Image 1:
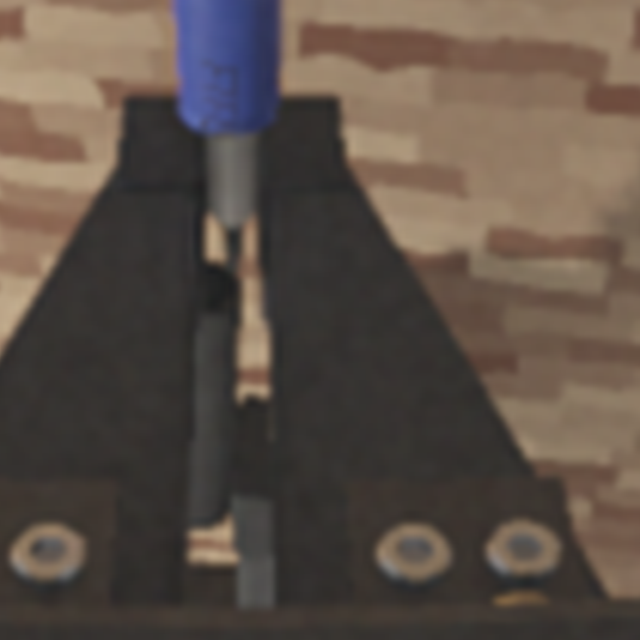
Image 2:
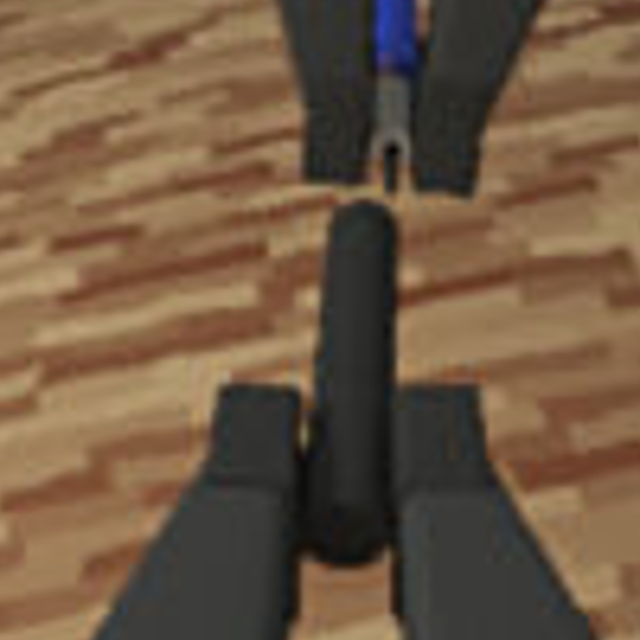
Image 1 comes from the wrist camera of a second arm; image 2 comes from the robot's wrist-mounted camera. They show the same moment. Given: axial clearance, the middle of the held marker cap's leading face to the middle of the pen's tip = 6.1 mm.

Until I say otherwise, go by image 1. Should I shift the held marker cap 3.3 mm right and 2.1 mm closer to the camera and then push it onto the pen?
No. Swing the held marker cap's tail end 2° right, pivoting on its leading end. Then make that move, and guide it straight on.
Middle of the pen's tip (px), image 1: (233, 266)
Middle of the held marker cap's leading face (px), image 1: (205, 286)
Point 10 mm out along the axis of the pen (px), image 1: (234, 318)
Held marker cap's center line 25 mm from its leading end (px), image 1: (204, 401)
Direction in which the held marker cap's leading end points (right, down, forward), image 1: [0.02, -0.66, -0.75]
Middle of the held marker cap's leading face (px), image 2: (364, 228)
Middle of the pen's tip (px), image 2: (391, 190)
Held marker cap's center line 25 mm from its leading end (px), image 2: (356, 351)
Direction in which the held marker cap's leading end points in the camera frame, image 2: [0.02, -0.70, 0.72]
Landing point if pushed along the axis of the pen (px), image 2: (364, 201)
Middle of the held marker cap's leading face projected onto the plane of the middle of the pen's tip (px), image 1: (204, 253)
